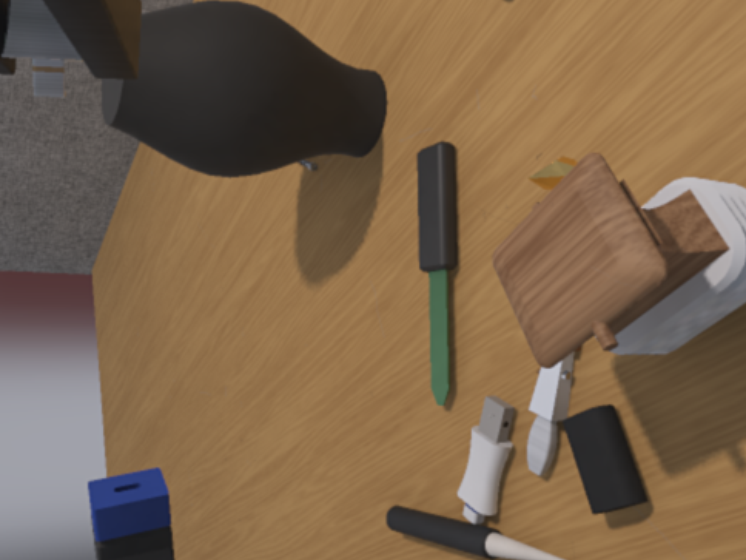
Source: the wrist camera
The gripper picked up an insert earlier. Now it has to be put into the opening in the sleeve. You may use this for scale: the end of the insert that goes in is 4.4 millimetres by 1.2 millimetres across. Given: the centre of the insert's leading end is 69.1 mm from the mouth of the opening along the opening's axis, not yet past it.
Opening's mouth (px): (127, 487)
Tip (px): (49, 96)
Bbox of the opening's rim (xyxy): [113, 483, 141, 492]
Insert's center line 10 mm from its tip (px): (46, 24)
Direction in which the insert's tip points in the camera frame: [-0.04, 0.97, 0.25]
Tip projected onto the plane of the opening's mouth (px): (97, 509)
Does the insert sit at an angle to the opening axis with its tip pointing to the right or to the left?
Left
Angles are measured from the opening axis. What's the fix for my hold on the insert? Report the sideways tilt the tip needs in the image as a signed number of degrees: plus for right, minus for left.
4°
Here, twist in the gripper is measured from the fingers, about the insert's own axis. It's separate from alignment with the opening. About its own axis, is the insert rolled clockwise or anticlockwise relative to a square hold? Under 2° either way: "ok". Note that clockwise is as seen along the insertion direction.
Anticlockwise
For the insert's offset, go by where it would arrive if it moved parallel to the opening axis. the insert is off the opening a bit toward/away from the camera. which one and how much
toward, 5.6 mm
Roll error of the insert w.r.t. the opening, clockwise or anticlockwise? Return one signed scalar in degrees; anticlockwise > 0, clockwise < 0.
4
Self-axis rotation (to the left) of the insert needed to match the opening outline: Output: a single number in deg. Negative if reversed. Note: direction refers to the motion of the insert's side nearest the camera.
4
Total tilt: 4°
